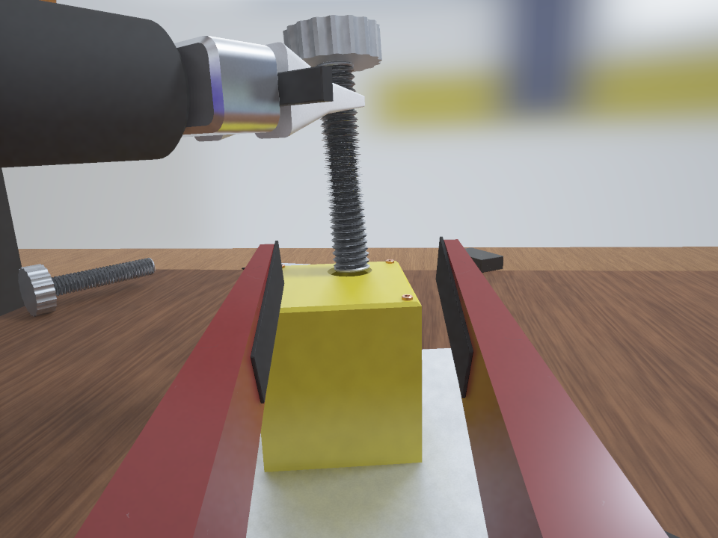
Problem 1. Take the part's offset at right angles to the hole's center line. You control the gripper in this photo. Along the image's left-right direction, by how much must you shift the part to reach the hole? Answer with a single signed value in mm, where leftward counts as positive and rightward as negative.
+1.3 mm

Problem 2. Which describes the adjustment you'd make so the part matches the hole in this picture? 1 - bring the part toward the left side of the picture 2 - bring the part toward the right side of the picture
1

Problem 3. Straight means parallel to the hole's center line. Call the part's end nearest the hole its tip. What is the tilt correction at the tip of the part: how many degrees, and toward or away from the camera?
4° away from the camera

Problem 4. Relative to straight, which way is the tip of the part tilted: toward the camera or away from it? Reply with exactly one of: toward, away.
toward

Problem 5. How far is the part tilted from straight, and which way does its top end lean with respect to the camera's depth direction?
4 degrees, top end away from the camera

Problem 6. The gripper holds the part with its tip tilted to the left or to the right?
The tip is tilted to the right.

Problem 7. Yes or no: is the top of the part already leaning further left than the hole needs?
yes
